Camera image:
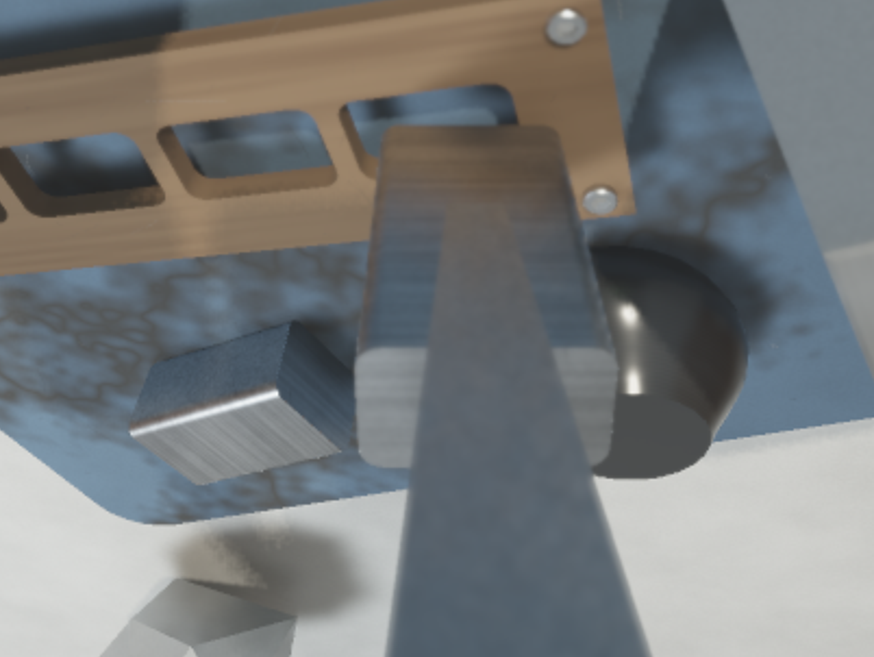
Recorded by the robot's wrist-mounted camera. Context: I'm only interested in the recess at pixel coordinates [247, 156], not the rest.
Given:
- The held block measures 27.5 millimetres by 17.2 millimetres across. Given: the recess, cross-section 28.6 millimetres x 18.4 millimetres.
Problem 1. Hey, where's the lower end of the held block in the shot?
(470,172)
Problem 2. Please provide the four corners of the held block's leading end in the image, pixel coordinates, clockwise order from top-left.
(380,124), (561,124), (555,218), (383,218)
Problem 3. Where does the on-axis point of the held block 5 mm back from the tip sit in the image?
(471,193)
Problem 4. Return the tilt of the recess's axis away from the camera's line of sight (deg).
49.2
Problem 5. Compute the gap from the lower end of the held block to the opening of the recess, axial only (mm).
7.2
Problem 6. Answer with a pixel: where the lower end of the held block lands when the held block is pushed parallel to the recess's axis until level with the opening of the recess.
(472,139)
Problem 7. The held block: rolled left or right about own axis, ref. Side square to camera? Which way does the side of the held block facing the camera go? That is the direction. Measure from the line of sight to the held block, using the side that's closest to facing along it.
Right
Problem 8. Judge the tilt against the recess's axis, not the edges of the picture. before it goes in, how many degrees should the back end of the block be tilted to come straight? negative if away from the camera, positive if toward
-12.2°
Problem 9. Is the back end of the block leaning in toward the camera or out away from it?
toward
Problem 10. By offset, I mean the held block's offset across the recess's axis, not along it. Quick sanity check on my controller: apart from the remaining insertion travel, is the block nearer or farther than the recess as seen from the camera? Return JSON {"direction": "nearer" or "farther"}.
{"direction": "nearer"}
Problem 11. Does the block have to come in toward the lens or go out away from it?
out
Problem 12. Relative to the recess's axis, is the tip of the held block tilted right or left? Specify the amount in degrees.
1.9 degrees left
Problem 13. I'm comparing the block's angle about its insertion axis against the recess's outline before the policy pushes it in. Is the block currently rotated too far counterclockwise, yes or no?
No.
